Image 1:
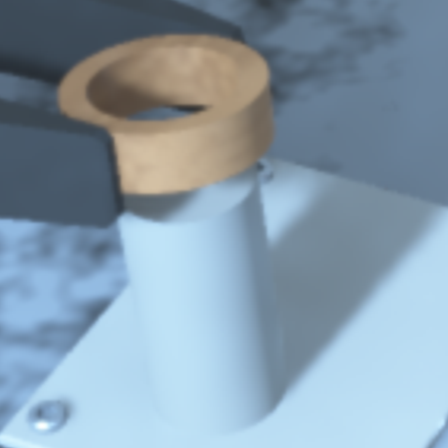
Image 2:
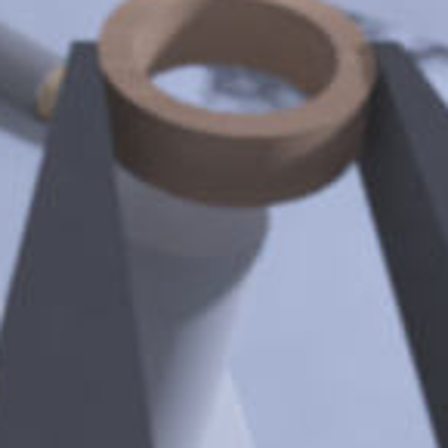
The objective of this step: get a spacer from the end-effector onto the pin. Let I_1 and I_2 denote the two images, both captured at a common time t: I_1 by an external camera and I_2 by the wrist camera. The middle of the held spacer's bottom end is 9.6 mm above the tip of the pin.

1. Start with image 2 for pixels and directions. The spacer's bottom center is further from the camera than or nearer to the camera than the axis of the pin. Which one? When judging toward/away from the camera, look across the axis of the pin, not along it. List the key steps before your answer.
Image 2: bottom at x=225, y=123, pin at x=177, y=200
Image 1: bottom at x=172, y=142, pin at x=185, y=176
Let g be the gap along the axis, d the offset away from image 2's camera, and s the offset to the right in image 2
s ≈ 2.8 mm
In image 2 it looks 9.3 mm out along the axis: 0.84 g + 0.54 d = 9.3
In image 1 it looks 5.0 mm out along the axis: 0.77 g - 0.54 d - 0.35 s = 5.0
Solving: g = 9.5 mm, d = 2.5 mm
=> further
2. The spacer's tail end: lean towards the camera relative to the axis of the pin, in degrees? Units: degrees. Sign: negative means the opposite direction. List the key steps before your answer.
If it were straight, the spacer would be seen about 60° from end-on
It's seen about 53° from end-on
Its tail end leans 60 - 53 = 7° nearer to the camera, so its bottom points further from the camera
=> +7
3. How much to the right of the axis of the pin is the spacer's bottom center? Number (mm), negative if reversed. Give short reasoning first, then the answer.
Bottom at x=225, y=123, pin at x=177, y=200
Gap along the axis ≈ 9.6 mm
Pushed straight on, it lands at x=205, y=195
Its miss has a component of 25.6 px to the right
Scale that way ≈ 9.21 px/mm
Offset = 25.6 / 9.21 = 2.8 mm
=> +2.8
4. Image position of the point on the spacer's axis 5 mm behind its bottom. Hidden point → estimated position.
x=230, y=85
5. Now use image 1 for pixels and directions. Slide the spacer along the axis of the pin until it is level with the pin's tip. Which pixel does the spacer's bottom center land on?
x=180, y=193
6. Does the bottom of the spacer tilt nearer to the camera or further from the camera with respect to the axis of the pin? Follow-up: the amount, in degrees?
nearer, 10°
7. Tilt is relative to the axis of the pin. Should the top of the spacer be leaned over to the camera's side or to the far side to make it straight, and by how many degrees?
To the camera's side, 10 degrees.
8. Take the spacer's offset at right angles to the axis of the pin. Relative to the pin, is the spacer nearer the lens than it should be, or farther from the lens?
Nearer
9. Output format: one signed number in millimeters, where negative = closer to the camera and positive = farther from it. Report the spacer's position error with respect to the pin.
-3.6
